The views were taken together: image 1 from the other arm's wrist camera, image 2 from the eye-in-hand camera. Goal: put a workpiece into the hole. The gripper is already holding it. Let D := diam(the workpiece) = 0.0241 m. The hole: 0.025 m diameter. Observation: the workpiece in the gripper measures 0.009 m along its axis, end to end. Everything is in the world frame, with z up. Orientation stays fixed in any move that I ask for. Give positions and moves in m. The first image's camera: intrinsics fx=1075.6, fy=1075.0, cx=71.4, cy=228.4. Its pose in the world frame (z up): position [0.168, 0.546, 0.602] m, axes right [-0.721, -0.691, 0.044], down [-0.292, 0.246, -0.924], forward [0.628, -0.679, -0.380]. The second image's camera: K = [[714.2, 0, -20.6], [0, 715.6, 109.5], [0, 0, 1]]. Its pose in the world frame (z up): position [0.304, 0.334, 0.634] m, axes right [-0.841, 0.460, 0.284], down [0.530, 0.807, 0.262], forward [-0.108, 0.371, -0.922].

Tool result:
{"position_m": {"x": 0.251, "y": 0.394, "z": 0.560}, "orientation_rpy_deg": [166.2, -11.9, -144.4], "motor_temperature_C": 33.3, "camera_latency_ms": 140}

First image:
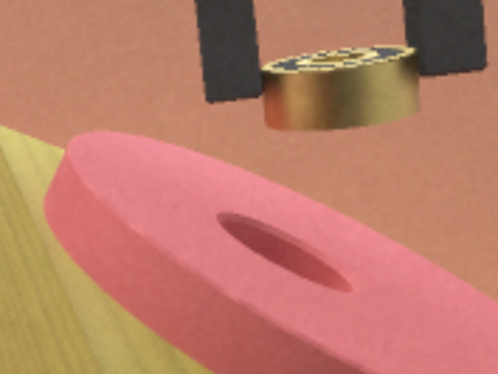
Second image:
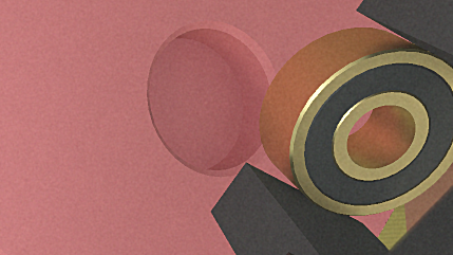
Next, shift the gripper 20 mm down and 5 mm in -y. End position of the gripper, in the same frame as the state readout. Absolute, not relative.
{"x": 0.251, "y": 0.389, "z": 0.540}
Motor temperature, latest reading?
33.3 C
